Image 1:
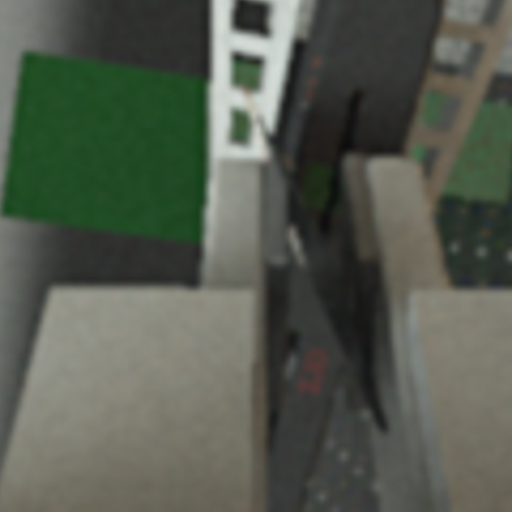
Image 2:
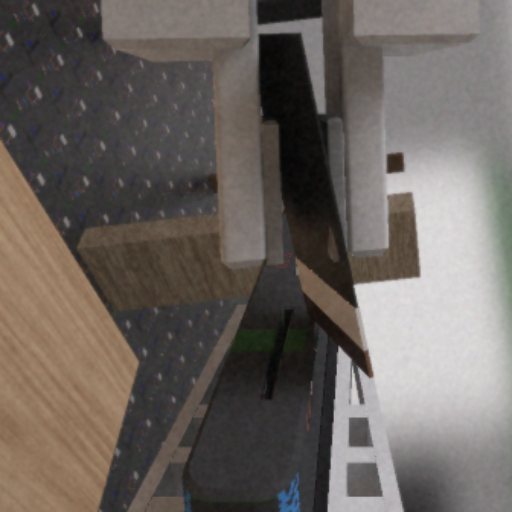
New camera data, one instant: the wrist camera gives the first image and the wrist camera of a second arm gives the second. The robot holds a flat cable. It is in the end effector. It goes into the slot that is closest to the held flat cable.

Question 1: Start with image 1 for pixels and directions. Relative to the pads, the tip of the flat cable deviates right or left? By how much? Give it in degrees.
11° left
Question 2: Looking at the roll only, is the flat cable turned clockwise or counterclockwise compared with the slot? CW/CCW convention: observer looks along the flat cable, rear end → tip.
Counterclockwise
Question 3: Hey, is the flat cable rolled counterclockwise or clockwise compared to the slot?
Counterclockwise
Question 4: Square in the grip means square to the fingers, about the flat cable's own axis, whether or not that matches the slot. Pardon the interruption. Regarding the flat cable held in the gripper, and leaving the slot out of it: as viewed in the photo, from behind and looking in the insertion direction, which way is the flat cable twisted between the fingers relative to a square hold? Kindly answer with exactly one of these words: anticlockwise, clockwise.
anticlockwise
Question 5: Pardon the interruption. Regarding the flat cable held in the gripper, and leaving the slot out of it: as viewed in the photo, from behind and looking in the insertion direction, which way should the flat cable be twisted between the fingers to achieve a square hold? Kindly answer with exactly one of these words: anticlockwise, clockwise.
clockwise
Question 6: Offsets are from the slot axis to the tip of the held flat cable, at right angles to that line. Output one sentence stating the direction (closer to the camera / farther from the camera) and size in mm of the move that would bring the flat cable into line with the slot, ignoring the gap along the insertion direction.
Move it 2.9 mm farther from the camera.
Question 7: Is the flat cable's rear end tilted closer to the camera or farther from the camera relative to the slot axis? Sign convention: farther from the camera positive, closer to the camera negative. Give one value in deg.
3
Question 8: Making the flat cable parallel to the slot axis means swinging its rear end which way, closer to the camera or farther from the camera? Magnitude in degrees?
3° closer
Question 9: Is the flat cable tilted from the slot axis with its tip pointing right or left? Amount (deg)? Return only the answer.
10° left
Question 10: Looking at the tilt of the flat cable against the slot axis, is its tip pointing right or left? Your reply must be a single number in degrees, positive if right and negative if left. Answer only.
-10
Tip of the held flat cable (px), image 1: (268, 163)
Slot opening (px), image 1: (337, 175)
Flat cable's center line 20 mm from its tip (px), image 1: (305, 241)
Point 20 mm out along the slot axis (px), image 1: (351, 250)
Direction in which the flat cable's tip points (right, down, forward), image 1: [-0.18, -0.44, 0.88]
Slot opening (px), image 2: (278, 347)
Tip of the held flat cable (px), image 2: (337, 341)
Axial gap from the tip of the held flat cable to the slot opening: 1.0 mm
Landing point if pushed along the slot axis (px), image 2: (337, 348)
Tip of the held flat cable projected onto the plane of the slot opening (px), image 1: (268, 160)
